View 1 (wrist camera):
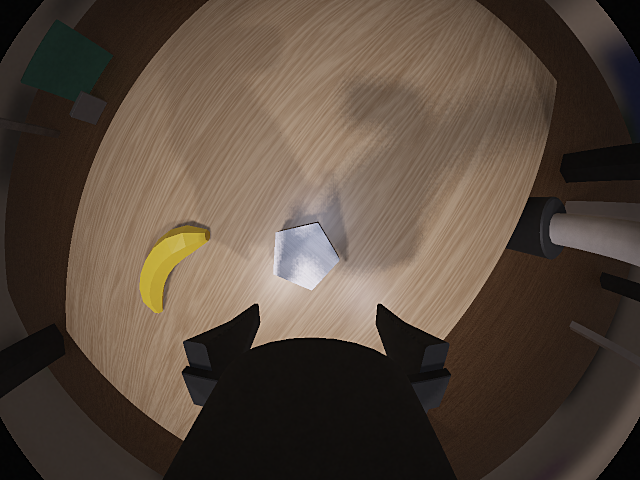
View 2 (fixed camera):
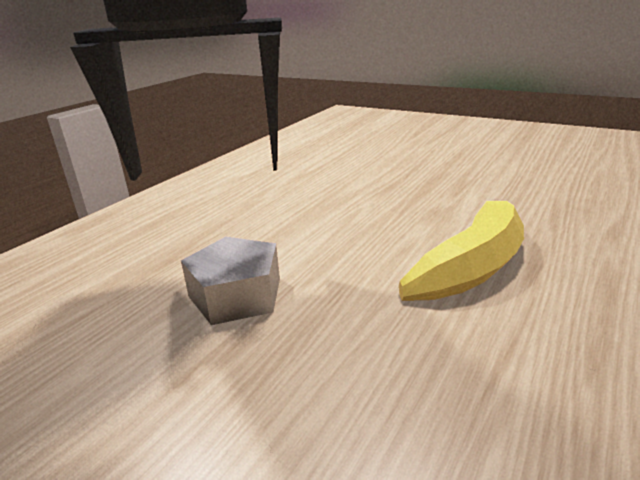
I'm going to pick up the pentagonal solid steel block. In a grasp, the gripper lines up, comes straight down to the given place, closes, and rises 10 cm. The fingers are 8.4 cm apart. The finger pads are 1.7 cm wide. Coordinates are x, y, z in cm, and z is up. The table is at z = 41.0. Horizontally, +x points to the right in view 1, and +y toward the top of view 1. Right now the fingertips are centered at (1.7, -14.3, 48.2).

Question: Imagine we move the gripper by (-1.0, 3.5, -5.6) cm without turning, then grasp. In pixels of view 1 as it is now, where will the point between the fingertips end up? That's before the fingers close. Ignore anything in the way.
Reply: (307, 253)

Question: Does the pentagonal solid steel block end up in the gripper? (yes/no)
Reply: yes

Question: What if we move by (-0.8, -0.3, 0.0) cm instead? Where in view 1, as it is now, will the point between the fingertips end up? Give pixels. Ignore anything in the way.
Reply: (306, 319)

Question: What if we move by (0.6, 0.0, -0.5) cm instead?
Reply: (326, 312)
